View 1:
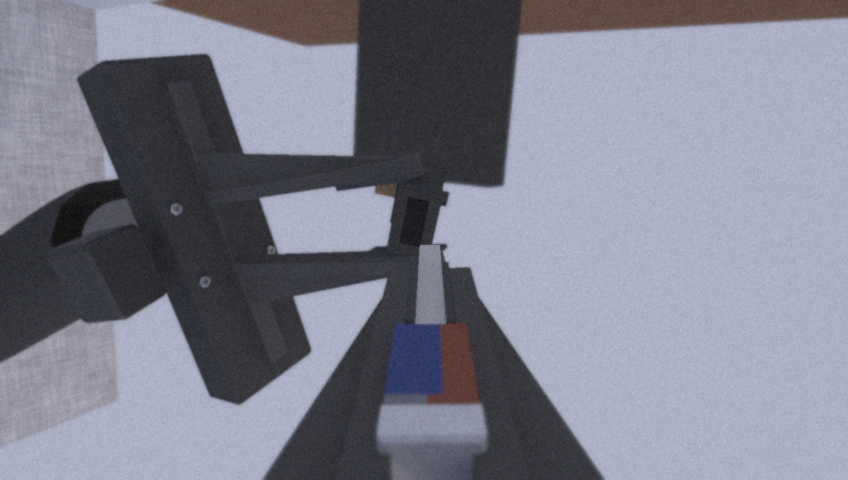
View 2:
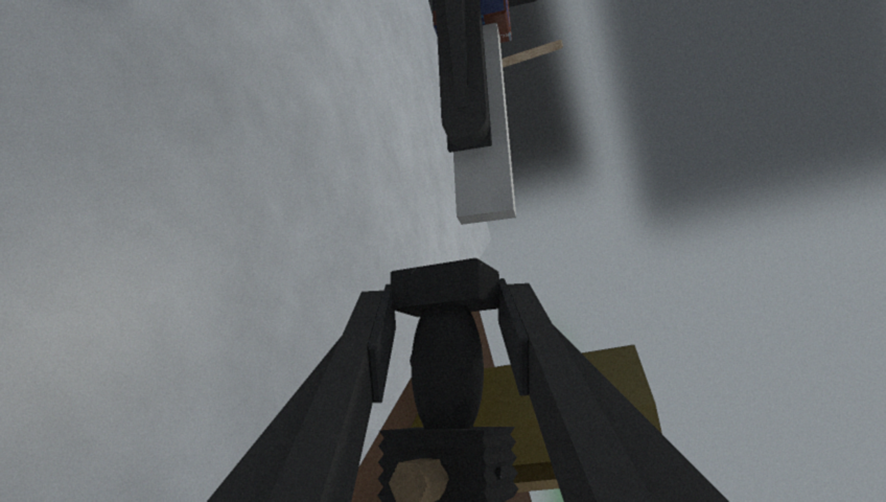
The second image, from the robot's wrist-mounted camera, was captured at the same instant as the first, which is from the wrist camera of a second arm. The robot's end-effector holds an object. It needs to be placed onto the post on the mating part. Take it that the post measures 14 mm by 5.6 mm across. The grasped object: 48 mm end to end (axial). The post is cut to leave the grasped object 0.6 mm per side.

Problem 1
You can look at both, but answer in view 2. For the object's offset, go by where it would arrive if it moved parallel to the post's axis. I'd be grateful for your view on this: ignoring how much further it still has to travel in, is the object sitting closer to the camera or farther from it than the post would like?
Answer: closer
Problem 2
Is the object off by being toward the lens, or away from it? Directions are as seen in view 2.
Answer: Toward the lens, 3 mm.
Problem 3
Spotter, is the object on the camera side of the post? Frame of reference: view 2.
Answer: Yes
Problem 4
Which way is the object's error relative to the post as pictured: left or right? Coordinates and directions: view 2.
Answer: Left
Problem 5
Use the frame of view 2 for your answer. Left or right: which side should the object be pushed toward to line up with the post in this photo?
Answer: right
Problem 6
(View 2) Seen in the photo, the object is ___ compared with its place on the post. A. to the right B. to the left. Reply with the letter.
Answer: B
